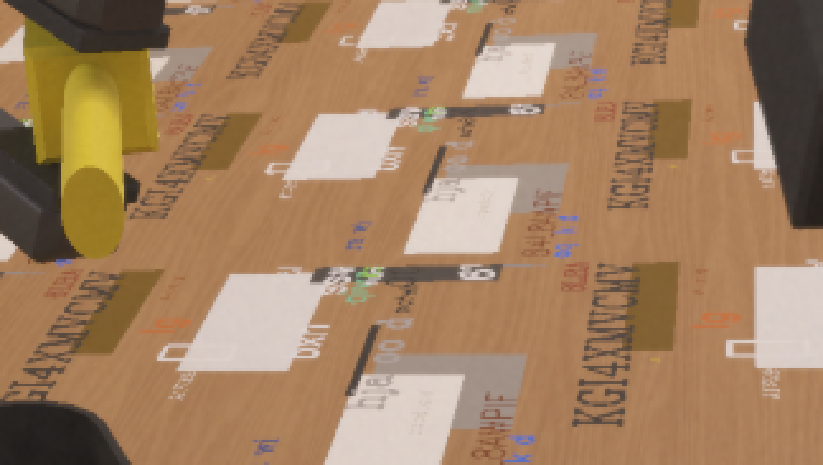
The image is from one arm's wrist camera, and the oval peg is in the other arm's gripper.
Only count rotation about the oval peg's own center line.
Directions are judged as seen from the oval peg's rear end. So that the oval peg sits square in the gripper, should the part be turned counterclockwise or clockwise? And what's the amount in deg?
Counterclockwise, 16.4°
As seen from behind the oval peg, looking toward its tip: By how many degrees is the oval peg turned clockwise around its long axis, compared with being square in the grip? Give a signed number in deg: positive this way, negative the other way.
+16.4
